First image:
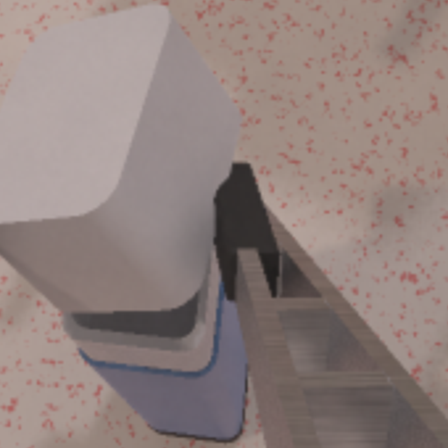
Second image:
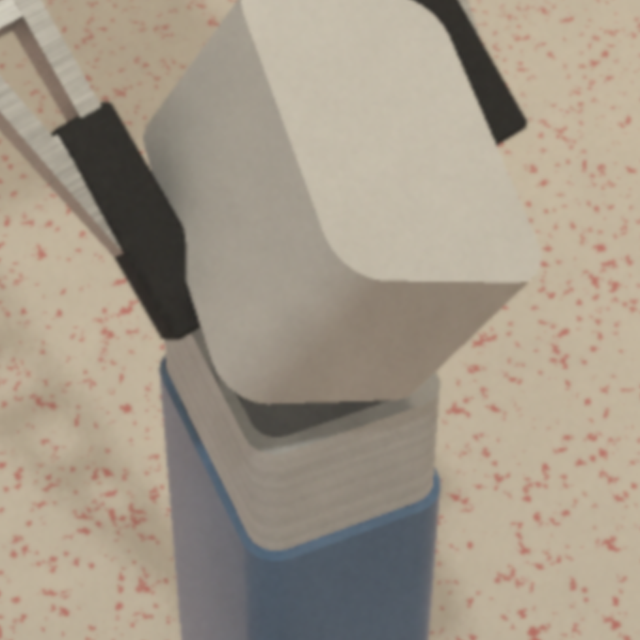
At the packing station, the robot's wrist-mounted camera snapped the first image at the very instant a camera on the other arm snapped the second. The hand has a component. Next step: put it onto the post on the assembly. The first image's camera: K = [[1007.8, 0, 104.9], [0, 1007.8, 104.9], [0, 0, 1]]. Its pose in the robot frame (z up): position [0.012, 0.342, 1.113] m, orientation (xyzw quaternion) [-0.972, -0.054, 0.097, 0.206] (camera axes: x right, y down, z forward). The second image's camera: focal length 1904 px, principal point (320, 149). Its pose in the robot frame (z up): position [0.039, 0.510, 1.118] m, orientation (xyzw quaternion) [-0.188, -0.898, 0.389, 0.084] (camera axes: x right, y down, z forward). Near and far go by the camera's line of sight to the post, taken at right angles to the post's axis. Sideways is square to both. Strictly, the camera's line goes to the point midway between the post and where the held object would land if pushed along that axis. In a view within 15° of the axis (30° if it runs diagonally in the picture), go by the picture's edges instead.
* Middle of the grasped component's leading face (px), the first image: (148, 205)
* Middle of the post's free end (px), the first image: (142, 244)
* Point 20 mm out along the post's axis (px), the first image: (122, 201)
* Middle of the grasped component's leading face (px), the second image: (280, 255)
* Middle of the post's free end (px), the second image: (295, 322)
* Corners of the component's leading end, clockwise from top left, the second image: (131, 112), (328, 126), (432, 400), (224, 406)
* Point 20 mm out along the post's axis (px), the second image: (294, 189)
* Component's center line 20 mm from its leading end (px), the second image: (381, 139)
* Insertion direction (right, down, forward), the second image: [0.00, 0.73, 0.68]
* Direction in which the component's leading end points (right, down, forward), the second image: [-0.49, 0.59, 0.65]
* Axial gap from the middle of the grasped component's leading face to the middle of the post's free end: 13.3 mm
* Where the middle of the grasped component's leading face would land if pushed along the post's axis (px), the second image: (281, 342)
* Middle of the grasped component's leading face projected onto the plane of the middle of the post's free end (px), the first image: (159, 233)
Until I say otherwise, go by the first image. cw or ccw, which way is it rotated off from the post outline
cw
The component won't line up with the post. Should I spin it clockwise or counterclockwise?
Spin it 2° counterclockwise.
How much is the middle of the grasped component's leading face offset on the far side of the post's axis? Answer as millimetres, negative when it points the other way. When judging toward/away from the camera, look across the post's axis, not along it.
0.5
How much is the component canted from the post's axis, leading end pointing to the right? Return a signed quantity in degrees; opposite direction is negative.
13
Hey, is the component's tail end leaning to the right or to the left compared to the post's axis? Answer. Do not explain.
Left
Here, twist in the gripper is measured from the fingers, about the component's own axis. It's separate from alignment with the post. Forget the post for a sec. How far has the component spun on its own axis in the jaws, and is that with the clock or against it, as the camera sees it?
20 degrees with the clock
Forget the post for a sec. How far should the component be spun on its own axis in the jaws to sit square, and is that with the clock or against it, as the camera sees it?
20 degrees against the clock
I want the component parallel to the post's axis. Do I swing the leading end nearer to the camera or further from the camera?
Further
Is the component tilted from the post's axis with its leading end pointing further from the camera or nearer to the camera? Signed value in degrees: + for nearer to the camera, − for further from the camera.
26
